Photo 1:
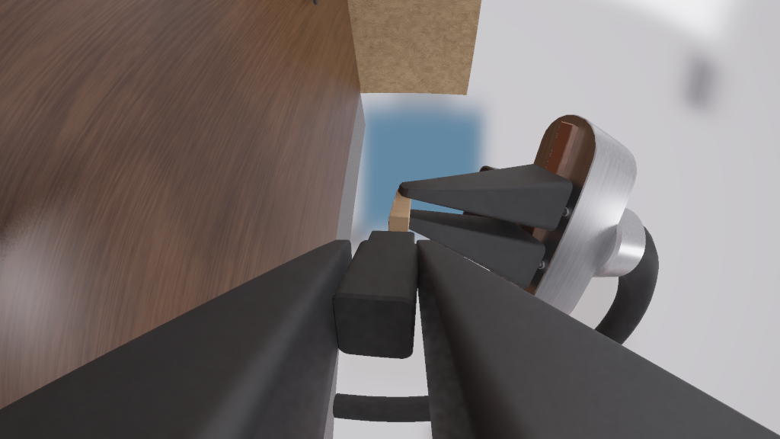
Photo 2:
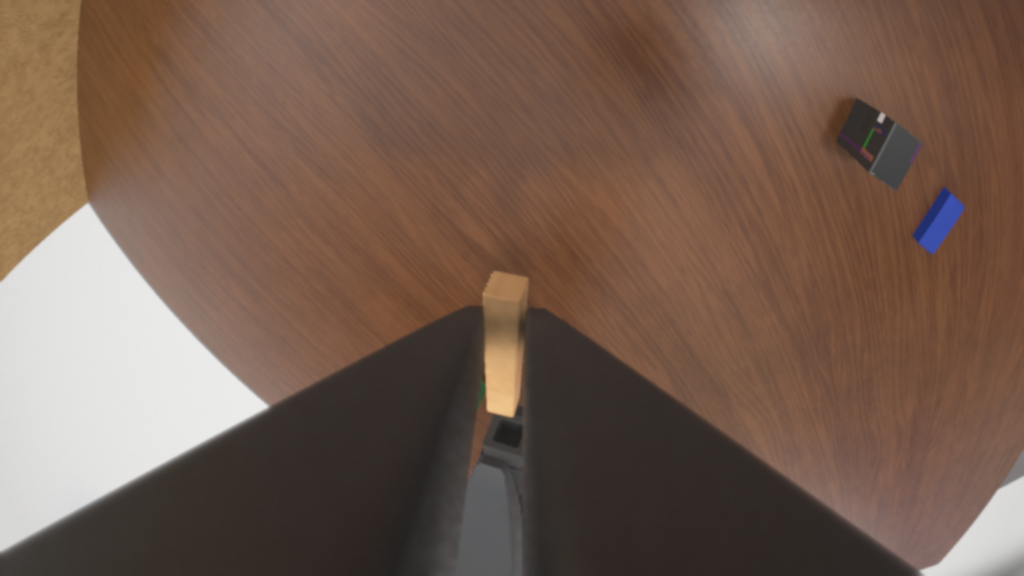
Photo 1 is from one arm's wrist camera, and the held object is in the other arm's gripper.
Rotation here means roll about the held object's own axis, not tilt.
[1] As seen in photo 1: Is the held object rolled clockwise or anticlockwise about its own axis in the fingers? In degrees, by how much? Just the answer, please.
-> 13° anticlockwise
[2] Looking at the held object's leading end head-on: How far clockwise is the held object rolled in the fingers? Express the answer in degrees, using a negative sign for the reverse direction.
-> -13
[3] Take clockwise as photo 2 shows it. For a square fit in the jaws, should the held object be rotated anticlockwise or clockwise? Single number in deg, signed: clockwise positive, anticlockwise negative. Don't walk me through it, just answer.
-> -13
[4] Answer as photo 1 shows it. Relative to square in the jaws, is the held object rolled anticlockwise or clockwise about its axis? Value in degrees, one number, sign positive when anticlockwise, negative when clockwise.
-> 13
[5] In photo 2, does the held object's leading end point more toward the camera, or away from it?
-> away
